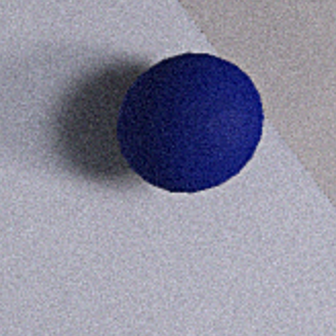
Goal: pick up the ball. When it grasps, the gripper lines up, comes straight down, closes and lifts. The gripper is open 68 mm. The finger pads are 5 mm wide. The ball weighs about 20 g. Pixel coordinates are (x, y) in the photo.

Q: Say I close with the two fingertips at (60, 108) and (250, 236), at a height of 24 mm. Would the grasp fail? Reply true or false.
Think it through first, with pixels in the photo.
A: Way in: clear.
The fingers overlap it by 9 mm from their tips.
They meet a corner or a slope.
That's too steep for friction to hold.
Answer: true
